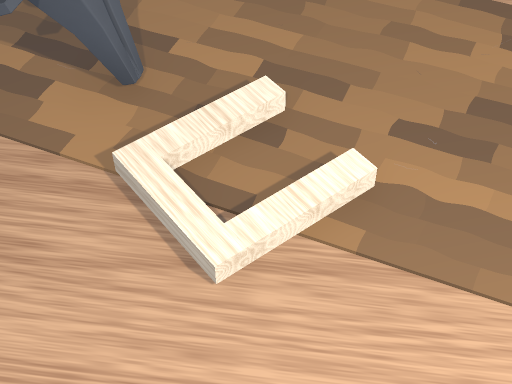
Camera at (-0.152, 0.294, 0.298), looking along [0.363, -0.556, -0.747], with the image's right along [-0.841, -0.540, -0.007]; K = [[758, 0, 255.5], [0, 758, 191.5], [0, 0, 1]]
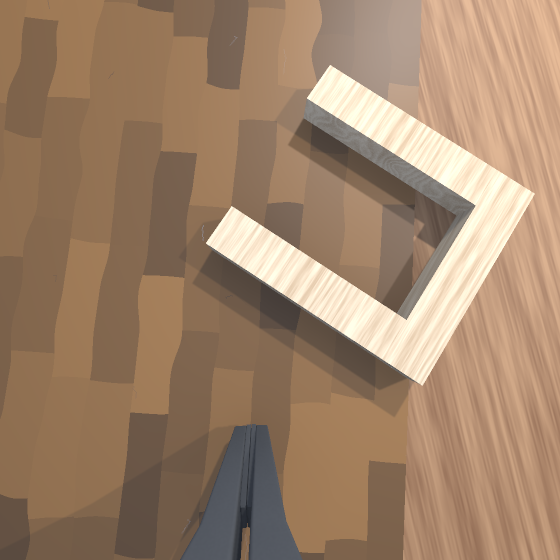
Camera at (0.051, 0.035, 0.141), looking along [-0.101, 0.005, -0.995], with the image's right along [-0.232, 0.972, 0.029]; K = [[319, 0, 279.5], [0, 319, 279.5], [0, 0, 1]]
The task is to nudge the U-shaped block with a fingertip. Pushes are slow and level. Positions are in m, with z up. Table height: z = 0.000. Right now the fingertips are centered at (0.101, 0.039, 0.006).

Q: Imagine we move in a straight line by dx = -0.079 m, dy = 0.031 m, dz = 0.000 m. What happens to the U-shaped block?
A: It slides along with almost no turn.

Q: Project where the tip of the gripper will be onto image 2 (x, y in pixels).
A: (365, 264)

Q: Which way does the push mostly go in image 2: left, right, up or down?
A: up
